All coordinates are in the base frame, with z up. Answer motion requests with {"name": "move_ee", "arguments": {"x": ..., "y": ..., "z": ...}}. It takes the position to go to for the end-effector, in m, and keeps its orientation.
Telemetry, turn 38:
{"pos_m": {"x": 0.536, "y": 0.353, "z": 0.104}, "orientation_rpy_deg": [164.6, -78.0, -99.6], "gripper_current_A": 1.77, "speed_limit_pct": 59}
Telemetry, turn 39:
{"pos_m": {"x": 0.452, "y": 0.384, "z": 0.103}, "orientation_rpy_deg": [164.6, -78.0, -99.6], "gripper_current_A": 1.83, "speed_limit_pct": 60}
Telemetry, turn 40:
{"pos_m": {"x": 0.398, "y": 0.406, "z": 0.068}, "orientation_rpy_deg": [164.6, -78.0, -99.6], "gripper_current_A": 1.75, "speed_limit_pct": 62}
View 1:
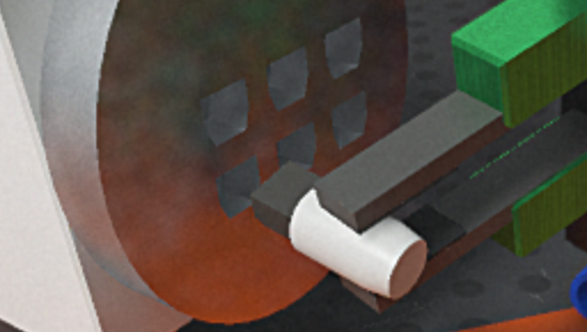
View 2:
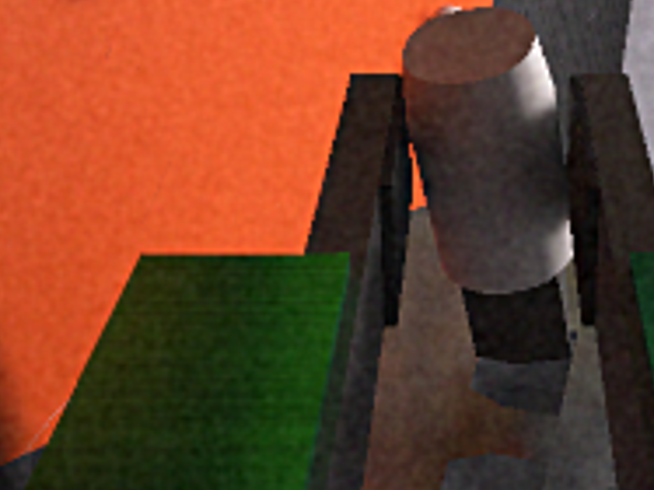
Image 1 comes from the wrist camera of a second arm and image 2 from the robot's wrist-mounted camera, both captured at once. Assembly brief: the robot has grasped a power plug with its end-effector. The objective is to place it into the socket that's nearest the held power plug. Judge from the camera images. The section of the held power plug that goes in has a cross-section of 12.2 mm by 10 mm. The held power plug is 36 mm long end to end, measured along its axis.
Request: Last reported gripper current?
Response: 1.75 A
